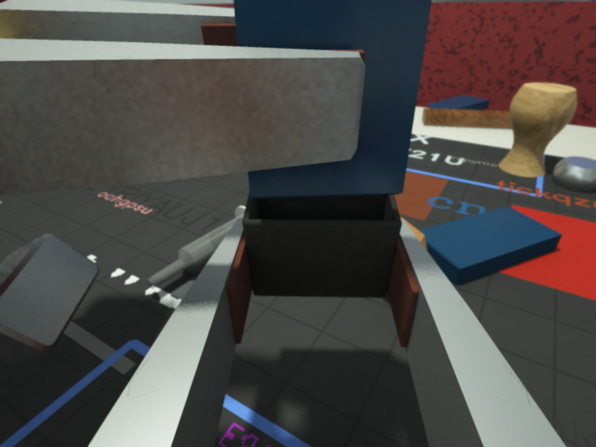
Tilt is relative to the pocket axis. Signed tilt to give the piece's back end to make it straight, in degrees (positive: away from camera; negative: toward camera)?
-10°
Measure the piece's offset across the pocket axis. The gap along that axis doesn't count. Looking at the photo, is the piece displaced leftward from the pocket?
No
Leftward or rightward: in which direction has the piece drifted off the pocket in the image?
Rightward
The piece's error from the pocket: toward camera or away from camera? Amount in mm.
Toward camera, 6 mm.
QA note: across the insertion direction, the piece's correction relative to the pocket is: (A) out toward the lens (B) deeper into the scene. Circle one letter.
B
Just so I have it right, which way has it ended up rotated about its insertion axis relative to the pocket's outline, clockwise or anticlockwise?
Anticlockwise
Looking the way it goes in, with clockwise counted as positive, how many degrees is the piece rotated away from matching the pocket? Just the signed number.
-5
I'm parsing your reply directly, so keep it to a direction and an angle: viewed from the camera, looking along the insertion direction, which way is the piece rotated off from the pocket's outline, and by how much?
counterclockwise 5°
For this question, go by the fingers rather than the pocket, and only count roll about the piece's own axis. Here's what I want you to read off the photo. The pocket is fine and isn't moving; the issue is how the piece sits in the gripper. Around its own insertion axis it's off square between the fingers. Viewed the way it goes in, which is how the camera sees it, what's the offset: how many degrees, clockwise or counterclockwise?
5 degrees counterclockwise
